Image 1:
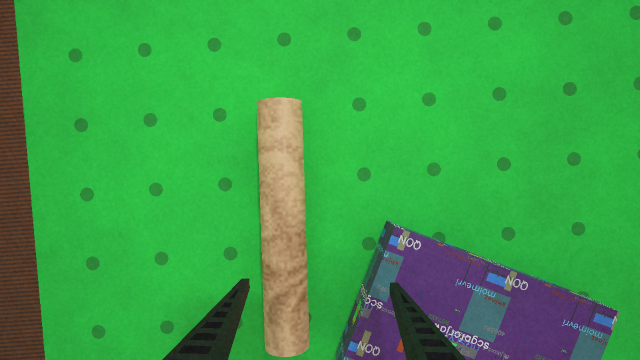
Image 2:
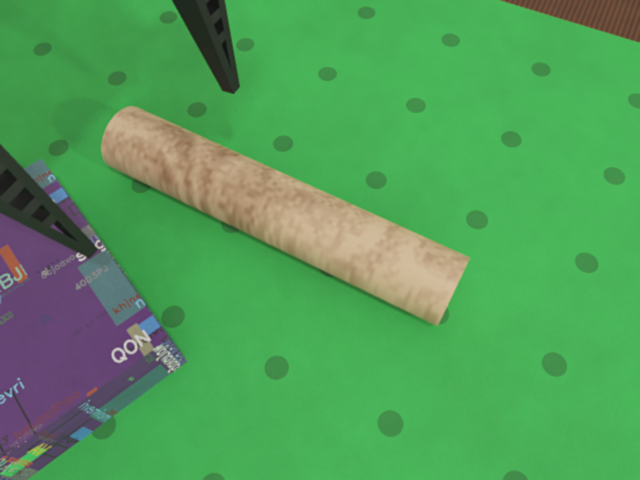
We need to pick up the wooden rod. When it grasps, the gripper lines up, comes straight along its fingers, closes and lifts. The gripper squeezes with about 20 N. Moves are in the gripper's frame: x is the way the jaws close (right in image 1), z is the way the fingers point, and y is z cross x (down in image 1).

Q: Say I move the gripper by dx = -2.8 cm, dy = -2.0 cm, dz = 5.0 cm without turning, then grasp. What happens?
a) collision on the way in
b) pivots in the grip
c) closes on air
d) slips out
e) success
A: e

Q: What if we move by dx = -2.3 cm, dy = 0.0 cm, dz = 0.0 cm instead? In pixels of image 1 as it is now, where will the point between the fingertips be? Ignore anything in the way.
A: [275, 284]

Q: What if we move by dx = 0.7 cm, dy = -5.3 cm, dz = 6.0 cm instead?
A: [334, 159]

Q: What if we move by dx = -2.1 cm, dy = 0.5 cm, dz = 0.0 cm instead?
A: [278, 292]
